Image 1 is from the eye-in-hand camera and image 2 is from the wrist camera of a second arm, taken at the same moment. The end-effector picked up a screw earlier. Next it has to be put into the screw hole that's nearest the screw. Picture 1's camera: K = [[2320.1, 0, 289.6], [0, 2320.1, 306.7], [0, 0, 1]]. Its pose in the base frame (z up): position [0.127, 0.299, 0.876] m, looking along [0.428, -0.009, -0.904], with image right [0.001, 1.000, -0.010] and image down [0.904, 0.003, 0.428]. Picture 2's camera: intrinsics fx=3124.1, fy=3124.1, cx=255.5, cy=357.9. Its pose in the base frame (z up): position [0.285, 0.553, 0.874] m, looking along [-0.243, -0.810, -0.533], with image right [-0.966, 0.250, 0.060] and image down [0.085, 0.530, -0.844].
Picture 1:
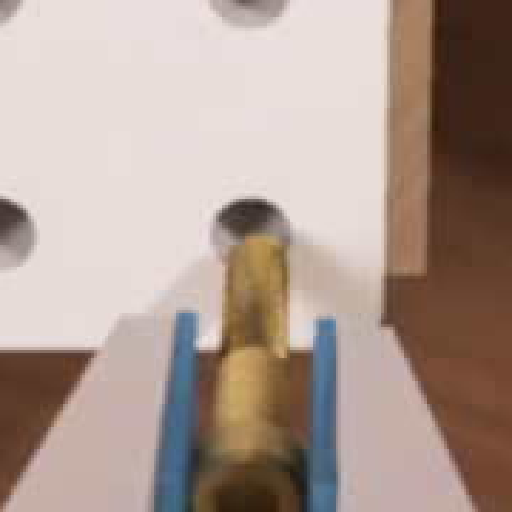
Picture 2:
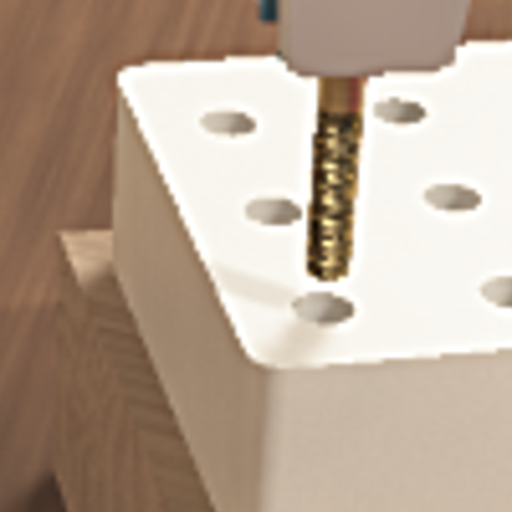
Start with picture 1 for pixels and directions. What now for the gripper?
Move the screw 0.6 mm left. Then push it straight in.
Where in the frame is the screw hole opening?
(251,235)
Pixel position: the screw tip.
(257,263)
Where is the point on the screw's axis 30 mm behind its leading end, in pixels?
(249,453)
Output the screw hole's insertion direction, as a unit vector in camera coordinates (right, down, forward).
[0.01, -0.43, 0.90]
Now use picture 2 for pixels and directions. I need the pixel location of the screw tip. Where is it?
(326,270)
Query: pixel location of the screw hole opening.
(323,308)
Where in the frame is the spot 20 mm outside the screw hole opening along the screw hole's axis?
(338,135)
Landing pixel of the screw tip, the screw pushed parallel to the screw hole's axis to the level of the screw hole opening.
(323,311)
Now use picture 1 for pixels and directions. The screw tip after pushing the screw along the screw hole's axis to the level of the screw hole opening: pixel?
(259,237)
